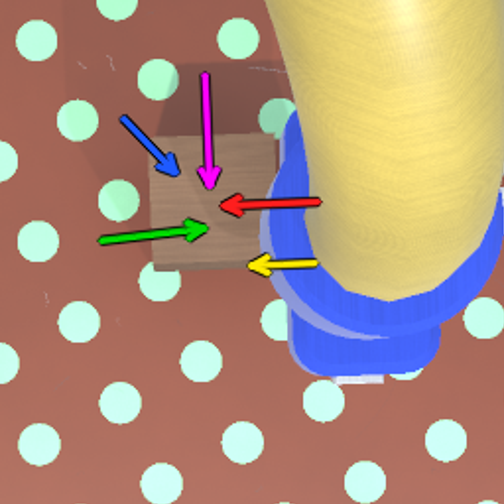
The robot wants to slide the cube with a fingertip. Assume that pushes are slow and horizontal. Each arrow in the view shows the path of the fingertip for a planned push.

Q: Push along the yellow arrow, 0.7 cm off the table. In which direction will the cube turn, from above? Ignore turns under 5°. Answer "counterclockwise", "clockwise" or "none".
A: clockwise
